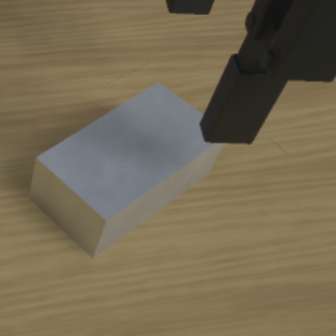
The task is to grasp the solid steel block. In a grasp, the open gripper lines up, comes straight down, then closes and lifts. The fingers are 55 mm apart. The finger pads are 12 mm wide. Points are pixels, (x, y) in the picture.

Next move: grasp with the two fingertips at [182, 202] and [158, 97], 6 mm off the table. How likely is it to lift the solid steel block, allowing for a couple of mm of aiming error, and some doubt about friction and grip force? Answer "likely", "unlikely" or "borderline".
borderline
